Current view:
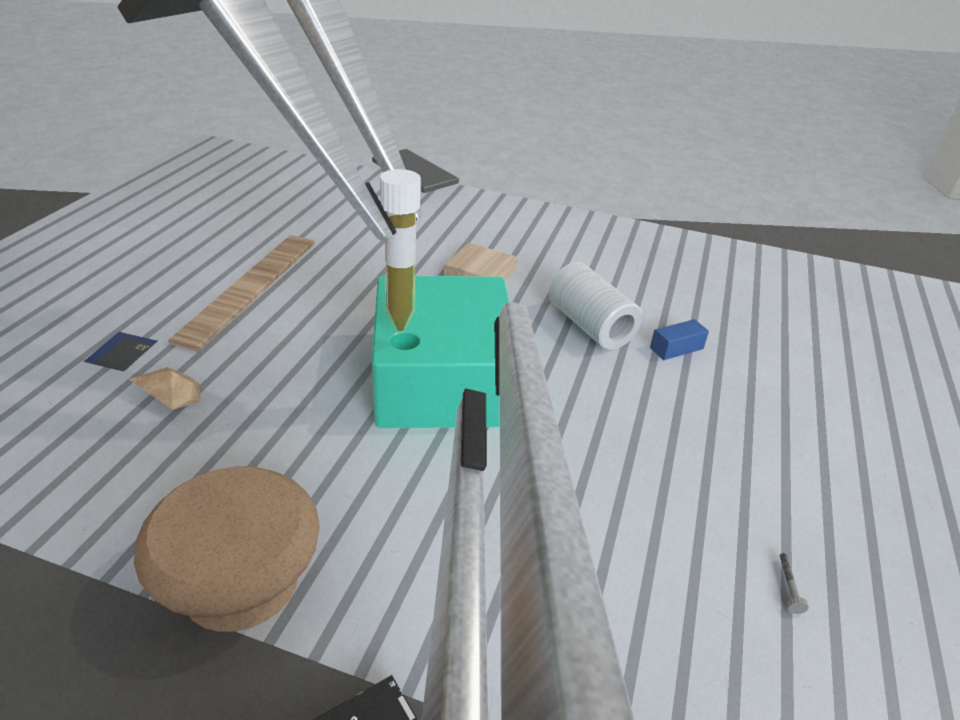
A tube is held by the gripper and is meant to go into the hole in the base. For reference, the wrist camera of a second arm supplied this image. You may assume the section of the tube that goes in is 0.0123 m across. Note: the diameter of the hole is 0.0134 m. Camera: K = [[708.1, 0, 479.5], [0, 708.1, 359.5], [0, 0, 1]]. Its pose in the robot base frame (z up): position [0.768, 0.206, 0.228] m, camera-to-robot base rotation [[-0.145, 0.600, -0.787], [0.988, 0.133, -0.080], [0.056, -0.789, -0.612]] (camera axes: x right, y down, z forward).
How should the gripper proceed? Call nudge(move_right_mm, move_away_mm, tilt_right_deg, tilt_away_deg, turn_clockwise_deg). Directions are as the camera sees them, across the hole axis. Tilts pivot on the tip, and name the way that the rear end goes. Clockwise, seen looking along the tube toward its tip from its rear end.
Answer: nudge(1.9, 2.8, -1, -1, 0)

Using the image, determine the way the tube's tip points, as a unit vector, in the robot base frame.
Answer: [0.02, -0.01, -1.00]

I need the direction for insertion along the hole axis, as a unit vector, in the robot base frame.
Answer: [0.00, 0.00, -1.00]

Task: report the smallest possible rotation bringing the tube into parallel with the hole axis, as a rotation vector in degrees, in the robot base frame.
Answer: [0, 1, 0]

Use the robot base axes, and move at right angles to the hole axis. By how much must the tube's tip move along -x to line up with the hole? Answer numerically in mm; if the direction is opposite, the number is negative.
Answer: 3.1

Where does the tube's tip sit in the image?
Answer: (400, 331)

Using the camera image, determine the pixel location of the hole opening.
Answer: (404, 340)

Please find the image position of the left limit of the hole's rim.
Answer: (389, 340)

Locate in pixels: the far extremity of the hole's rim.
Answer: (404, 331)

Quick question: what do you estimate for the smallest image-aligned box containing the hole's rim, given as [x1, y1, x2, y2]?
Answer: [389, 331, 419, 349]

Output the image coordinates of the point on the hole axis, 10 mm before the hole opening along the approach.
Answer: (404, 322)

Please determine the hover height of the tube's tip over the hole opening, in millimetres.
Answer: 7.2
